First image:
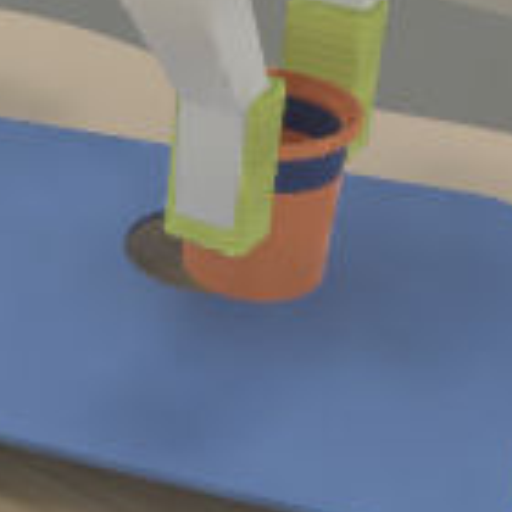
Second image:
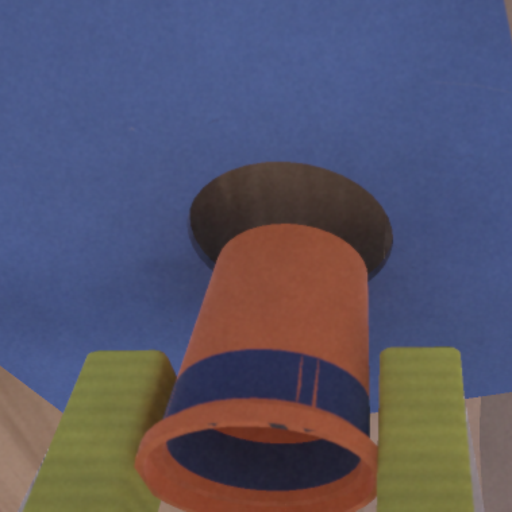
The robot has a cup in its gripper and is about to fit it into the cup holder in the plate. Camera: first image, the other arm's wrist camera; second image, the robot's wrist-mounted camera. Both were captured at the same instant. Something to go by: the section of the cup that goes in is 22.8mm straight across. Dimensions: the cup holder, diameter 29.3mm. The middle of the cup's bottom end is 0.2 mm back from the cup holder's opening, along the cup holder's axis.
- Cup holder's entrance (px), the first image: (210, 248)
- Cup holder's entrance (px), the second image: (291, 238)
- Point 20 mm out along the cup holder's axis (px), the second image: (270, 361)
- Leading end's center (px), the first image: (252, 264)
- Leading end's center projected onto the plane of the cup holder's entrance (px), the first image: (251, 265)
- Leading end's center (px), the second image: (292, 275)
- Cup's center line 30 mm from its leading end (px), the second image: (261, 477)
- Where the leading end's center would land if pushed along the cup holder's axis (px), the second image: (293, 274)

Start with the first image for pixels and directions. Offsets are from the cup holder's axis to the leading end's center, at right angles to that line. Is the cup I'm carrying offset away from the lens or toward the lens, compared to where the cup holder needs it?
It's offset toward the lens.

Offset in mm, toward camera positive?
4 mm

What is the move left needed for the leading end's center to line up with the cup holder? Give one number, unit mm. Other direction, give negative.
+7

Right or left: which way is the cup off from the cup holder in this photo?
It's off to the right.

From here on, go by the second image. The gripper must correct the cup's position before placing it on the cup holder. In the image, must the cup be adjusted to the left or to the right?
To the left
